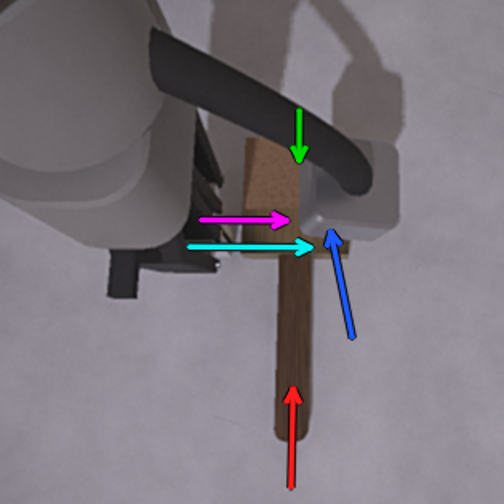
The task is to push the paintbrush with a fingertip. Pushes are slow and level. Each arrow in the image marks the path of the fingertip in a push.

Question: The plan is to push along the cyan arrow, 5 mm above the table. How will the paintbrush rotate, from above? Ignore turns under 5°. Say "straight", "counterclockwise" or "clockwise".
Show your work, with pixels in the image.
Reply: The push goes from [189, 246] to [310, 247].
In the image, it goes mostly right.
The center of mass is at [295, 246].
The push's line passes through the center of mass.
Pushing right, through the center of mass, slides it with almost no turn.
Answer: straight
